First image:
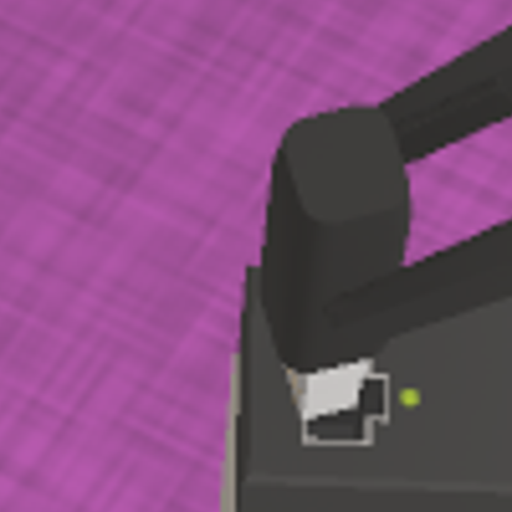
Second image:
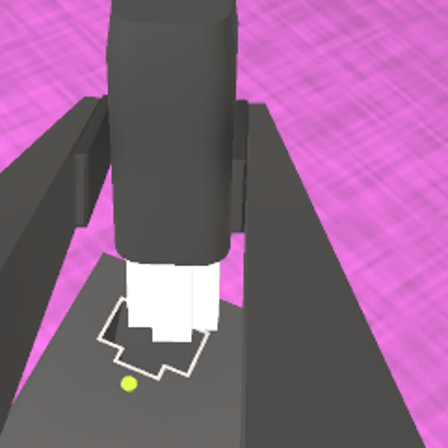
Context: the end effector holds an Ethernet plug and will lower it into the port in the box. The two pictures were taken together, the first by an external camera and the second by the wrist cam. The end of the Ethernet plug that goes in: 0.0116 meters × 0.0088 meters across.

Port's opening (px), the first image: (336, 396)
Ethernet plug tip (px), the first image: (314, 370)
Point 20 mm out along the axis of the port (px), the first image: (348, 295)
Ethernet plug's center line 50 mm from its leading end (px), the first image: (345, 167)
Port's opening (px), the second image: (154, 336)
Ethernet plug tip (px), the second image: (174, 310)
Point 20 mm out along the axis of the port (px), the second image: (176, 236)
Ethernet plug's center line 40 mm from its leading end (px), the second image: (173, 71)
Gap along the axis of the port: 3.2 mm
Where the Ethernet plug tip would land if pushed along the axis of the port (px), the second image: (171, 325)
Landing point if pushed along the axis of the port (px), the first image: (312, 385)
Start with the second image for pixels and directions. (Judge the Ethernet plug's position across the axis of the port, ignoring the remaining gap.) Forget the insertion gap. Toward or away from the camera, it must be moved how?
Toward the camera
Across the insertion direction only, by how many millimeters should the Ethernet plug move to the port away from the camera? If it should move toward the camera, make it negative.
-2.4 mm
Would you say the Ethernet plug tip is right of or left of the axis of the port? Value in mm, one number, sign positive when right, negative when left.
+1.9
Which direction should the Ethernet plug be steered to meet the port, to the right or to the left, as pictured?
It should be steered to the left.
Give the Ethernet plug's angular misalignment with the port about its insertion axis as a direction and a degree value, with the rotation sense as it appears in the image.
anticlockwise 18 deg
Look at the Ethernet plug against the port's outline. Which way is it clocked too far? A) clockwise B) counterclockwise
B
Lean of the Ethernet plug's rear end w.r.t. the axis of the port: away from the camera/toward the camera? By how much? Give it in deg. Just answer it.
Away, 2°
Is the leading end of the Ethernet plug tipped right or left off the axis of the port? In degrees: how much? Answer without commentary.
Right, 9°
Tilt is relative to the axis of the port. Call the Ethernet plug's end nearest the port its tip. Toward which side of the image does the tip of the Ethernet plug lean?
Right
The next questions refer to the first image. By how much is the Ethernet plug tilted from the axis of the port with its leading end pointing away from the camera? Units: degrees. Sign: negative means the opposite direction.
+9
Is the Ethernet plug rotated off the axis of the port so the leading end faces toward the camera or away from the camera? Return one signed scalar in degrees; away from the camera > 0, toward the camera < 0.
+9
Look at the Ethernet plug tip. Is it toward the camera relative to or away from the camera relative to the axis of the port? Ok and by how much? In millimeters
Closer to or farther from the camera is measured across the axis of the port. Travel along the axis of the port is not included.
Away, 1.1 mm
